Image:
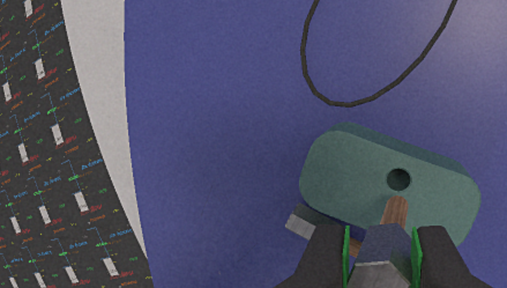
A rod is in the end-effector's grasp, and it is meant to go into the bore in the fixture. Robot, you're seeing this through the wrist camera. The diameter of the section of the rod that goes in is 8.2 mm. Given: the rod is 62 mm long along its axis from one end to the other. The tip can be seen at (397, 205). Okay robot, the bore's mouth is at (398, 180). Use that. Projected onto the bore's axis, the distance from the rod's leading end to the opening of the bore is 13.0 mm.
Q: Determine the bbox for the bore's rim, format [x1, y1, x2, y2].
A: [386, 168, 410, 191]
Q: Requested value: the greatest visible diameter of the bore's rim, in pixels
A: 24 px
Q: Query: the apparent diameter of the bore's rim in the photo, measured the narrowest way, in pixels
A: 23 px
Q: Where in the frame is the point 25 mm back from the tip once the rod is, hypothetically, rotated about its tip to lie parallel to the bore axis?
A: (397, 230)
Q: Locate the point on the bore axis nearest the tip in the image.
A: (398, 189)
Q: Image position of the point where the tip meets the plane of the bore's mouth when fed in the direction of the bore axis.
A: (397, 195)
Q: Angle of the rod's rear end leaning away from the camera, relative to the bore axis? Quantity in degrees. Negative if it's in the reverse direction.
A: 0
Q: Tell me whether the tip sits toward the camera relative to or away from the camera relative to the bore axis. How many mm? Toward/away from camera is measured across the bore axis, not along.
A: Away, 6.6 mm
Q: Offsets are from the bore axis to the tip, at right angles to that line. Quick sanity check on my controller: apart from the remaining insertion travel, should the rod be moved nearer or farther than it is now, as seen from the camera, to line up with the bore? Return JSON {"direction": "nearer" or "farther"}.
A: {"direction": "nearer"}
